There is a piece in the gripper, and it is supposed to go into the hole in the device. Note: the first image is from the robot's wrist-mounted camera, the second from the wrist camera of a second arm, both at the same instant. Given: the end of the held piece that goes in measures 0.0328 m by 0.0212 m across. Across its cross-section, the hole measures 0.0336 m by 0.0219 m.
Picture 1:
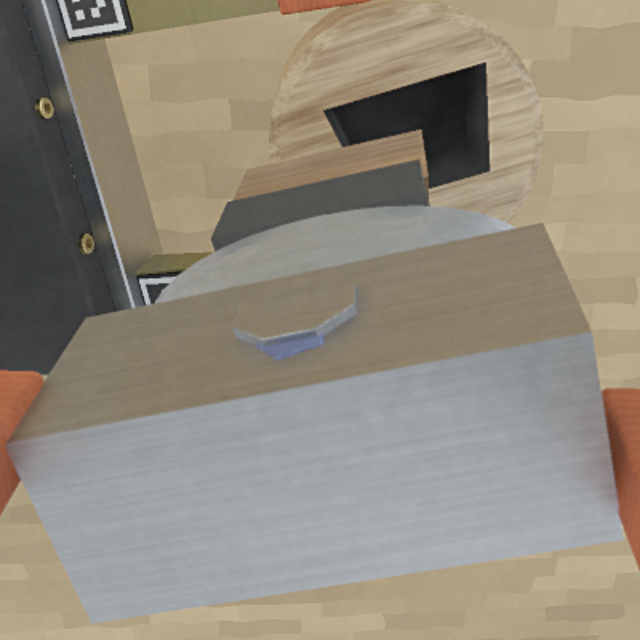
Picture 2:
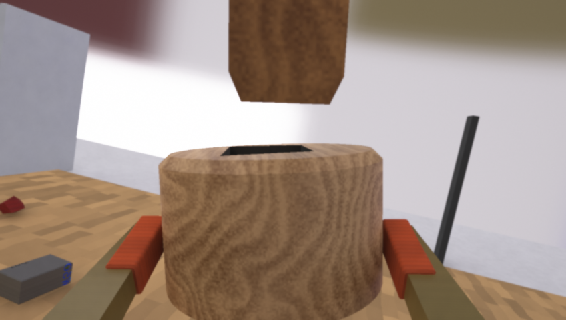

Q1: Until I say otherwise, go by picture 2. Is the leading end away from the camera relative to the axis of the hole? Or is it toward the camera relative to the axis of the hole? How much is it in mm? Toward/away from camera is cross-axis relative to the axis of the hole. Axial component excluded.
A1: 16.1 mm toward

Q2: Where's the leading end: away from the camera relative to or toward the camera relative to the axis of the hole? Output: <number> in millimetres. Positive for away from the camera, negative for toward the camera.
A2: -16.1

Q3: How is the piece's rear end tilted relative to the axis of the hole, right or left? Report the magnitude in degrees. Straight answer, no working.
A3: 3.5° right

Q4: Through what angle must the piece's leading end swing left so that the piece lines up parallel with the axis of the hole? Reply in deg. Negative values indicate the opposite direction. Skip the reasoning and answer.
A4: -3.5

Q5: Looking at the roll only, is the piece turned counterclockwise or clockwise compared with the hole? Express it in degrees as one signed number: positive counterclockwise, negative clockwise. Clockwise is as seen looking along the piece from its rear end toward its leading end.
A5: -2.3

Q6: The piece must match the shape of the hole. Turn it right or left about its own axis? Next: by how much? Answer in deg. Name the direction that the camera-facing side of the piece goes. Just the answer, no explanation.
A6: 2.3° right

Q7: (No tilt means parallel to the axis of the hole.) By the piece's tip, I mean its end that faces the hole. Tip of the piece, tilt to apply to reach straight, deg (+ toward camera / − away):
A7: 5.3°
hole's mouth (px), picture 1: [417, 138]
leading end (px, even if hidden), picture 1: [347, 192]
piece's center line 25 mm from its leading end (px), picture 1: [342, 244]
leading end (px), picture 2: [283, 101]
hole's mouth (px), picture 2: [266, 148]
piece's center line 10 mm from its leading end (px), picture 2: [285, 54]
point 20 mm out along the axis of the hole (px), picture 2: [264, 73]
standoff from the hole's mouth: 11.7 mm
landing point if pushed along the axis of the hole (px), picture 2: [285, 153]
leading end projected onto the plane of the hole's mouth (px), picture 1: [345, 177]

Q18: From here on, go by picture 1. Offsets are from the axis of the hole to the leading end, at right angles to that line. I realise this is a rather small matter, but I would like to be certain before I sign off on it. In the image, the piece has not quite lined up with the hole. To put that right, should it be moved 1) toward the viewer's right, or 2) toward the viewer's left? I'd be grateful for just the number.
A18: 1

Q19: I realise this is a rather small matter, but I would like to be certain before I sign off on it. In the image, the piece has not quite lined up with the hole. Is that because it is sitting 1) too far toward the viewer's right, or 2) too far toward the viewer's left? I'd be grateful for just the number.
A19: 2

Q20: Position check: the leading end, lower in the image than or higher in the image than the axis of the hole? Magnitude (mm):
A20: 8.0 mm lower

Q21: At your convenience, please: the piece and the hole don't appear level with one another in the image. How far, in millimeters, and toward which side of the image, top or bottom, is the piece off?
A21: Toward the bottom, 8.0 mm
